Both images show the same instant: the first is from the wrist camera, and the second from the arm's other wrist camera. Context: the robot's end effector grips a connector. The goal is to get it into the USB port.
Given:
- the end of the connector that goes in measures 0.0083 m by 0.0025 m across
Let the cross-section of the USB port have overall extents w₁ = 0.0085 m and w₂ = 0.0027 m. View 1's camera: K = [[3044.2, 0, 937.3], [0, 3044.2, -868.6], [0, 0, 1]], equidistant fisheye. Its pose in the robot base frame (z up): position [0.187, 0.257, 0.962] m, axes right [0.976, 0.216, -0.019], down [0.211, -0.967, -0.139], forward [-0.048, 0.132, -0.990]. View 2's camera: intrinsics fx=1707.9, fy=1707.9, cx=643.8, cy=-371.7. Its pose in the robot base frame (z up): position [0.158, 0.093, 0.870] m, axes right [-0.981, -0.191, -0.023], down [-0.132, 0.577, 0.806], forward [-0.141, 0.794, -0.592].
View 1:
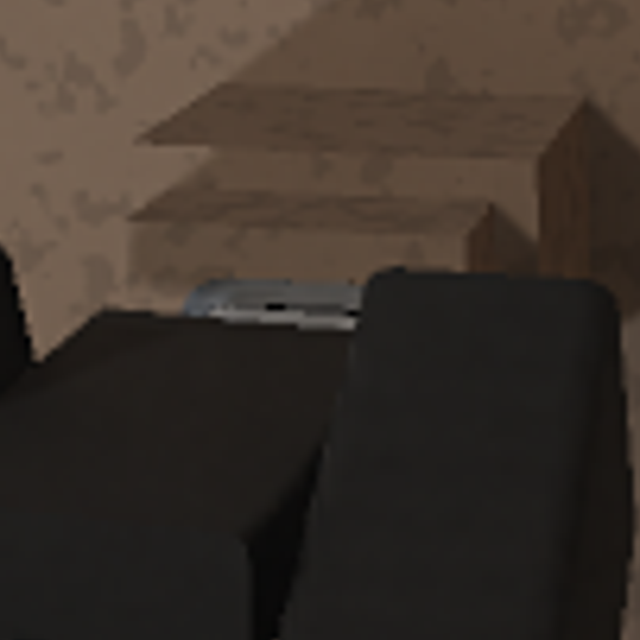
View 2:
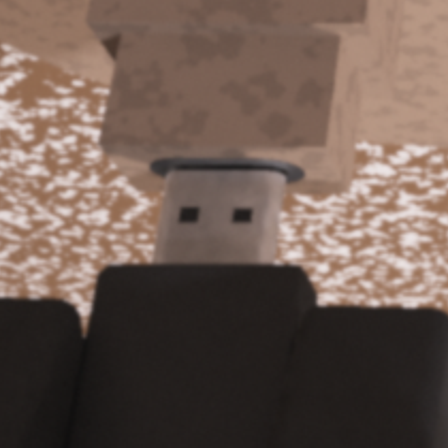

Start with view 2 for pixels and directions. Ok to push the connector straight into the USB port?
Yes. It's lined up and straight, so guide it straight in.

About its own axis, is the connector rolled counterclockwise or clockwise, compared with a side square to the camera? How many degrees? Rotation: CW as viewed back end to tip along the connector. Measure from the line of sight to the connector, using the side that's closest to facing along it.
counterclockwise, 14.3°
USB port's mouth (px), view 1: (295, 335)
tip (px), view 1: (295, 335)
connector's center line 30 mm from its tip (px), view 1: (93, 558)
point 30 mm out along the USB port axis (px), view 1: (109, 536)
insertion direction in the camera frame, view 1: [0.02, 0.14, 0.99]
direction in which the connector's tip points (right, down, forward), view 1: [0.04, 0.11, 0.99]
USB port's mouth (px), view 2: (227, 170)
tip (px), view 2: (226, 173)
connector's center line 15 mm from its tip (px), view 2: (191, 402)
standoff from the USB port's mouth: 0.2 mm
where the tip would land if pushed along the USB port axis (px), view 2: (227, 170)
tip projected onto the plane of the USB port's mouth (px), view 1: (296, 334)

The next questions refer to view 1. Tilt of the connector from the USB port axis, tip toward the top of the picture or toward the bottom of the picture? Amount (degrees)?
up, 1.6°
